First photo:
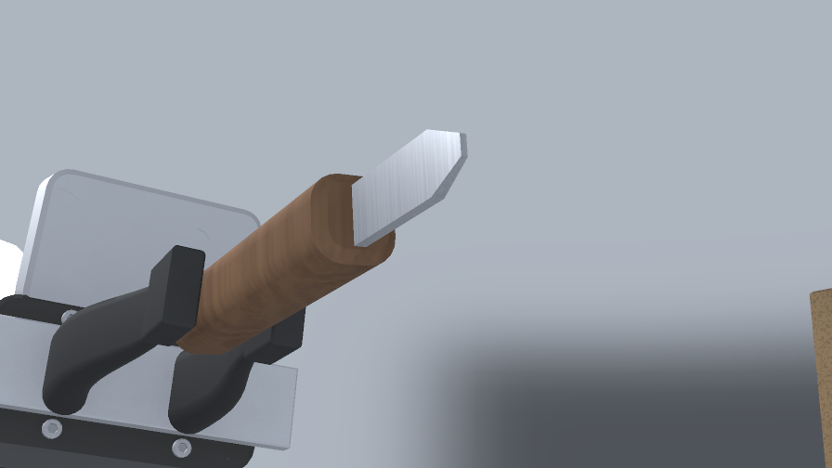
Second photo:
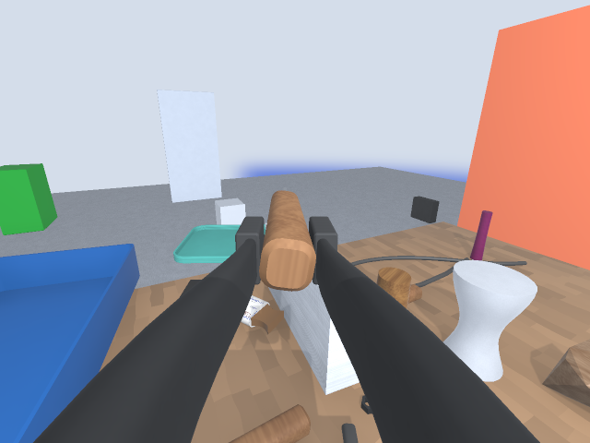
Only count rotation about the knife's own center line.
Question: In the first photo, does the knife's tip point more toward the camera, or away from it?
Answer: Toward
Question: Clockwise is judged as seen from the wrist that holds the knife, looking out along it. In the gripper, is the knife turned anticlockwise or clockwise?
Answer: Clockwise
